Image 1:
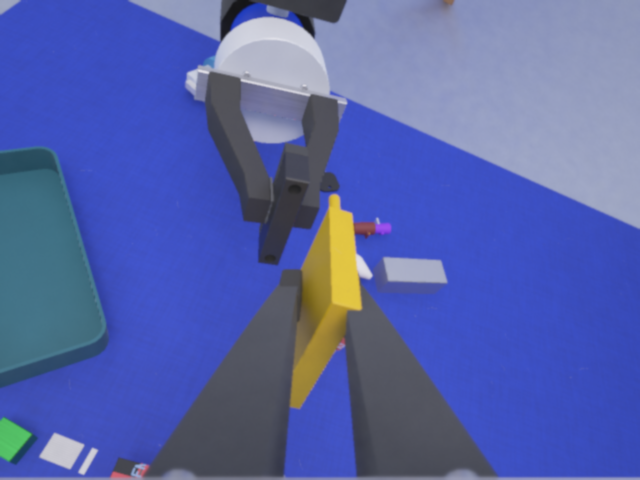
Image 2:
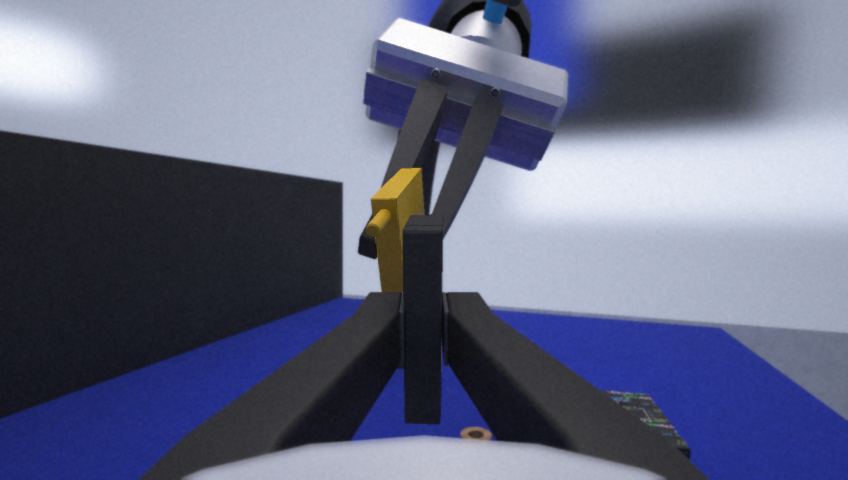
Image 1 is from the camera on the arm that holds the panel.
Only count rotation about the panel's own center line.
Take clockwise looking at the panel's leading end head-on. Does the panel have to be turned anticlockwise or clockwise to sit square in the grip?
clockwise
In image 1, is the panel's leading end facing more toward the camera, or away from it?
away
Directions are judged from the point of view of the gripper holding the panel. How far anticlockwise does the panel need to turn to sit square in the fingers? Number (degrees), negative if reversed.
20
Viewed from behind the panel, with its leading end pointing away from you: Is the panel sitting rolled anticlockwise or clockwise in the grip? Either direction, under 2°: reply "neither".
clockwise
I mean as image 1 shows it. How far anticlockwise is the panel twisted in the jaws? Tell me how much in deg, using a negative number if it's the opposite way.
-20
